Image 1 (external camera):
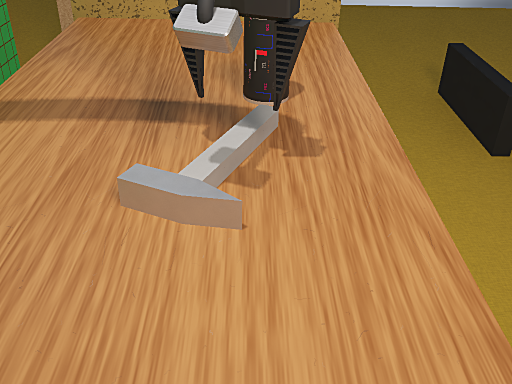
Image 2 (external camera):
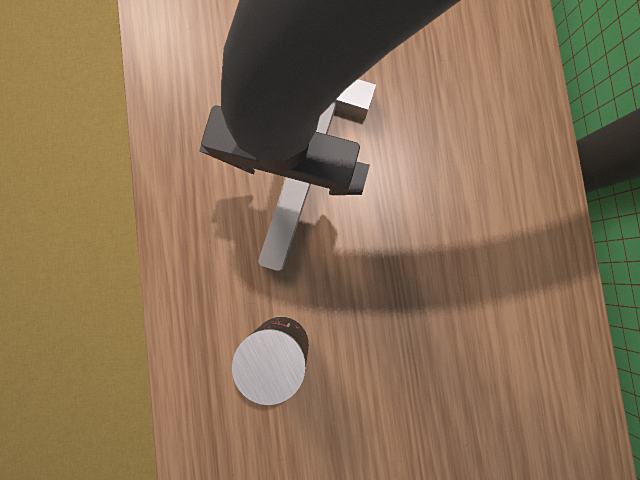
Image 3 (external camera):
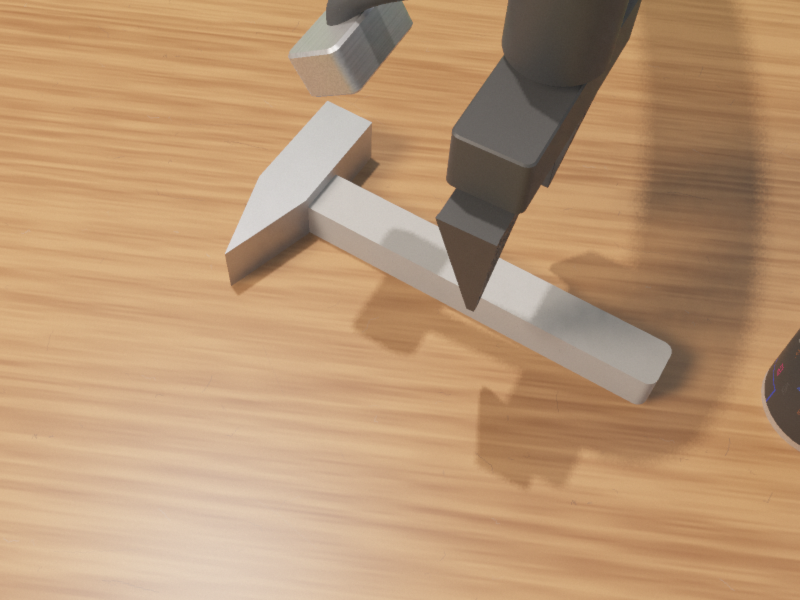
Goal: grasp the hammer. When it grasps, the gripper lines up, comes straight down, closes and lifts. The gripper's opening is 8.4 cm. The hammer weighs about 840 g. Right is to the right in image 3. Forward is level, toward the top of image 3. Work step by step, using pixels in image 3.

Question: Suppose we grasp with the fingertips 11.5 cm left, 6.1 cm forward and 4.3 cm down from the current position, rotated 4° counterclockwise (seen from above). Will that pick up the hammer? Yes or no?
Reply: Open fingertips: [260, 247] and [329, 144]
Their height above the table: 1.9 cm
Way in: a finger hits the hammer at [255, 233].
Answer: No
